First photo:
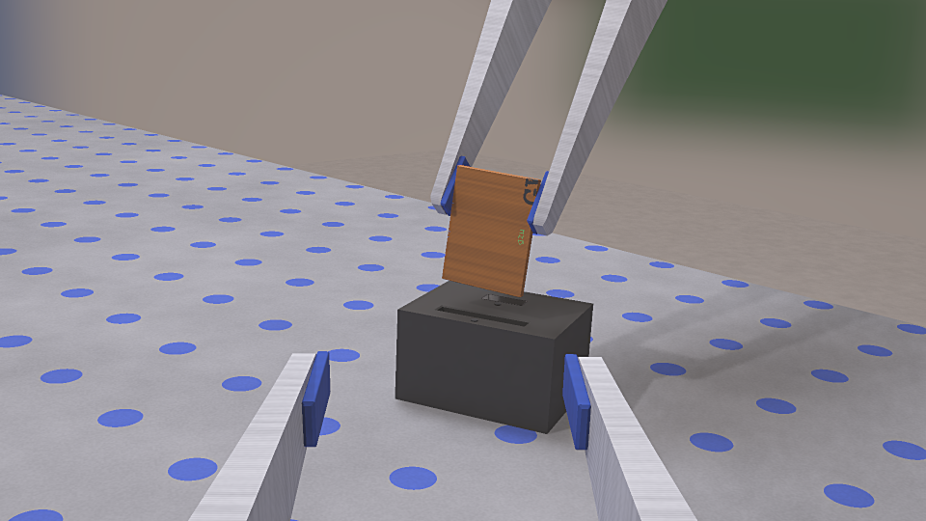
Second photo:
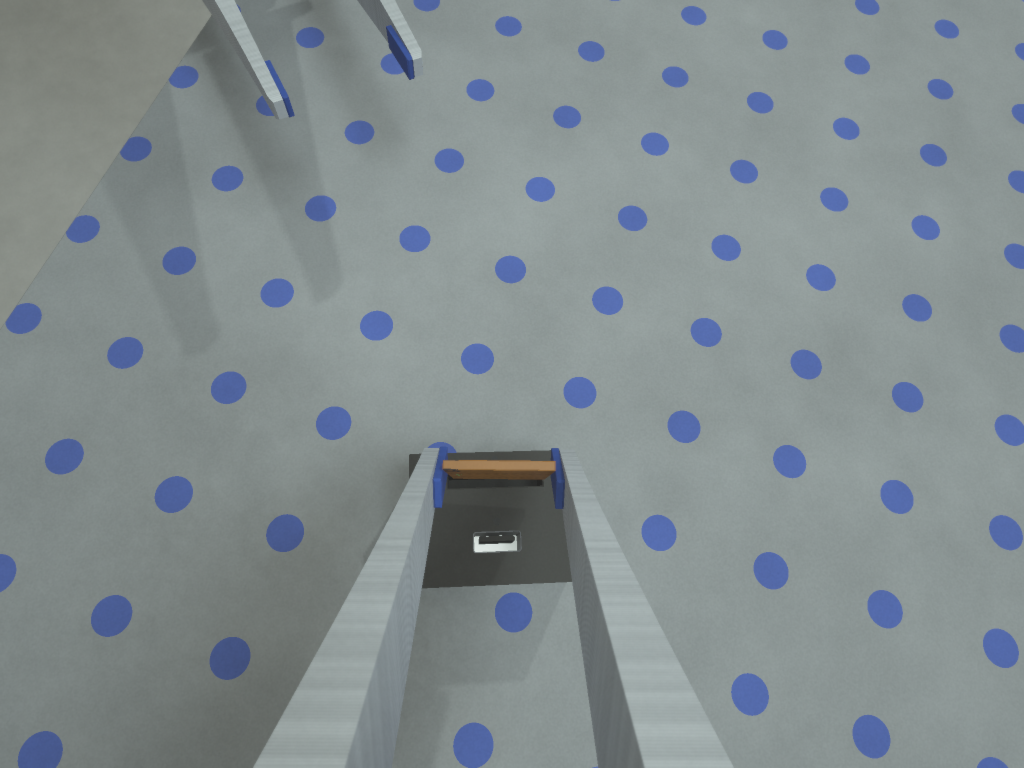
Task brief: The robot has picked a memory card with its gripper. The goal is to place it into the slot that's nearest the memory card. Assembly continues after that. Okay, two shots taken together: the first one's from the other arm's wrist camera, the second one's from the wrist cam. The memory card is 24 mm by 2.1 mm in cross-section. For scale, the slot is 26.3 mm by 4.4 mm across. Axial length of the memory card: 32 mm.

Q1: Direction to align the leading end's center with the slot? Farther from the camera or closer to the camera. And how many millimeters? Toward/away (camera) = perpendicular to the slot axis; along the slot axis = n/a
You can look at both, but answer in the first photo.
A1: Closer, 0.6 mm
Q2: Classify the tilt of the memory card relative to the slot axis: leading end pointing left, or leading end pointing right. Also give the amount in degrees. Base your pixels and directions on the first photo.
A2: Left, 5°
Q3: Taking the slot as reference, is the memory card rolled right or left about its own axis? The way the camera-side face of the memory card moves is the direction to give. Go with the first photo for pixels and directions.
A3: Left
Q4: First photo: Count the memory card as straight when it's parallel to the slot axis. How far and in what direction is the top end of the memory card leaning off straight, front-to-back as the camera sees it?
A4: 5° away from the camera
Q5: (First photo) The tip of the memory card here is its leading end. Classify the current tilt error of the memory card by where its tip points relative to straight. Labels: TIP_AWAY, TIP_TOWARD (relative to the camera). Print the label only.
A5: TIP_TOWARD
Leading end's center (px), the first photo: (481, 287)
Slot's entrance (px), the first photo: (481, 315)
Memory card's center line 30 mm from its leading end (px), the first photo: (497, 179)
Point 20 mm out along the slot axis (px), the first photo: (485, 245)
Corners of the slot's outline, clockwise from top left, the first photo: (435, 309), (442, 305), (529, 321), (523, 326)
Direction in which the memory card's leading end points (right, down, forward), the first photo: [-0.14, 0.97, 0.18]
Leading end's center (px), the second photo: (499, 475)
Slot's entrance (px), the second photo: (495, 479)
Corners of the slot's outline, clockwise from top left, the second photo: (447, 472), (541, 469), (542, 485), (447, 488)
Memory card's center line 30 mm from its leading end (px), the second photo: (499, 466)
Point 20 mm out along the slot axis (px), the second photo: (498, 465)
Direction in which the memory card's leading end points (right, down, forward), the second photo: [-0.01, 0.21, 0.98]
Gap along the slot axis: 7.9 mm
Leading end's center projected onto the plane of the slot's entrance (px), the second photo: (497, 480)
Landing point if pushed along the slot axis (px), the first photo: (480, 314)
